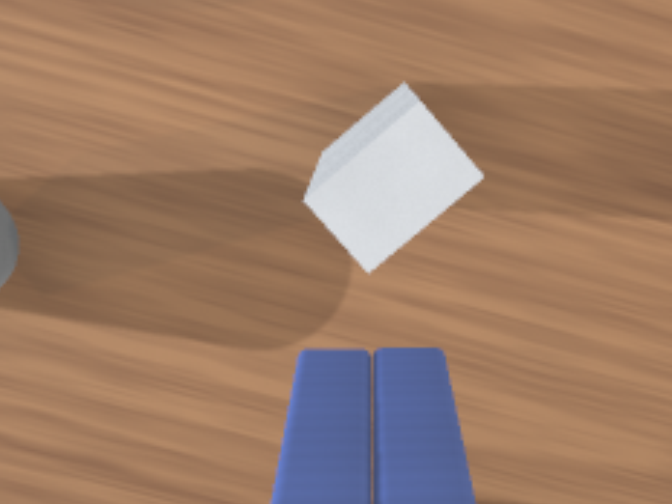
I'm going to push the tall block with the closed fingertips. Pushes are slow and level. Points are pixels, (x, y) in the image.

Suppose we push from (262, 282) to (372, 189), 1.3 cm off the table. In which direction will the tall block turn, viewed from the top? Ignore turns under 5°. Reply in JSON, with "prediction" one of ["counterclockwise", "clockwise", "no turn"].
{"prediction": "counterclockwise"}
